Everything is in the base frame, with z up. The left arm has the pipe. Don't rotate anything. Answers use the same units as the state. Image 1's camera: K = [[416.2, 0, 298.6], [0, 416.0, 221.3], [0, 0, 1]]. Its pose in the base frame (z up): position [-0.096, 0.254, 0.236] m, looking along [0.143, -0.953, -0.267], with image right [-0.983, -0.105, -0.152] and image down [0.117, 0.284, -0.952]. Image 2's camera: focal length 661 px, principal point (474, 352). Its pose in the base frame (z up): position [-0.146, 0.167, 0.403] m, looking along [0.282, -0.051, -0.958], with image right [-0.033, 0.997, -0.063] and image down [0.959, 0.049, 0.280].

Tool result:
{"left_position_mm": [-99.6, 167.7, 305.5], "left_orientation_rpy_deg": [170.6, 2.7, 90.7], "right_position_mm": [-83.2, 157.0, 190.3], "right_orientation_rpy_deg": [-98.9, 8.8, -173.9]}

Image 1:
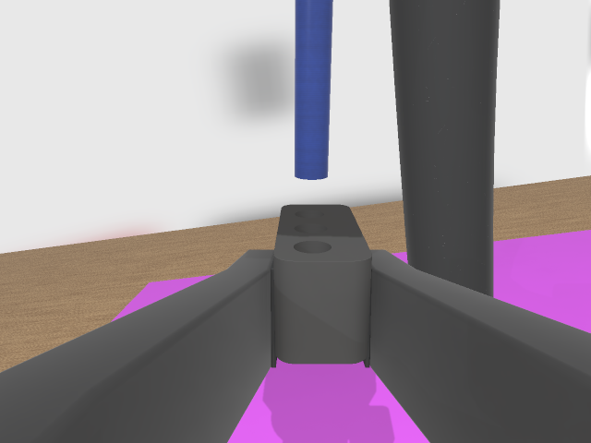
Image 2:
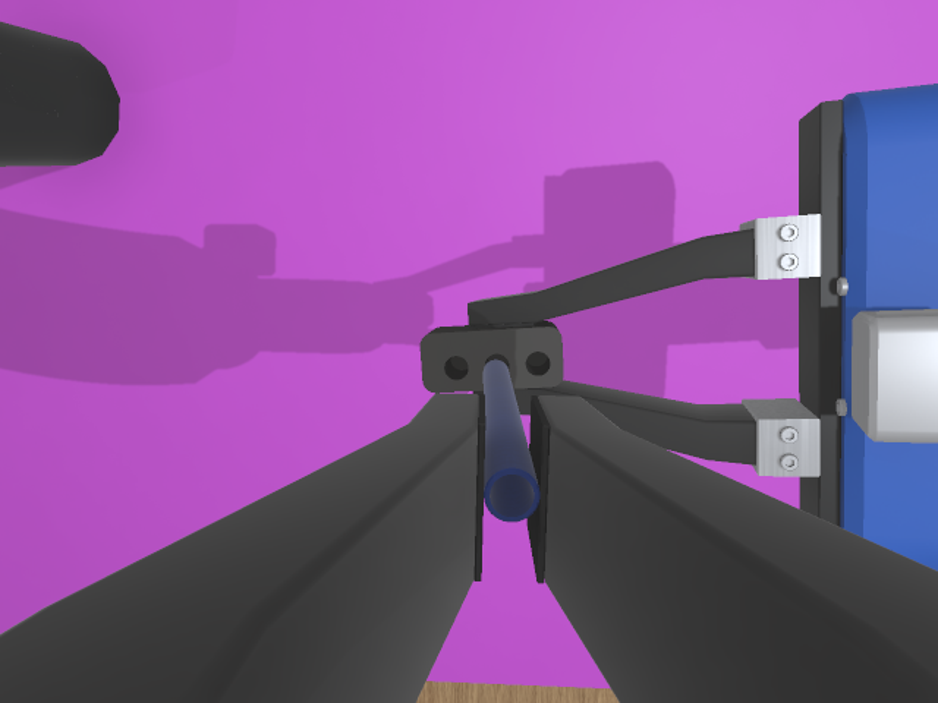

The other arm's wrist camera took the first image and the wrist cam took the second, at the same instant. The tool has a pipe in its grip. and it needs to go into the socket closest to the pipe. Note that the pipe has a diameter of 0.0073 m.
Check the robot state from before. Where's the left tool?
[-99.6, 167.7, 305.5]

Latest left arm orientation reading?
[170.6, 2.7, 90.7]
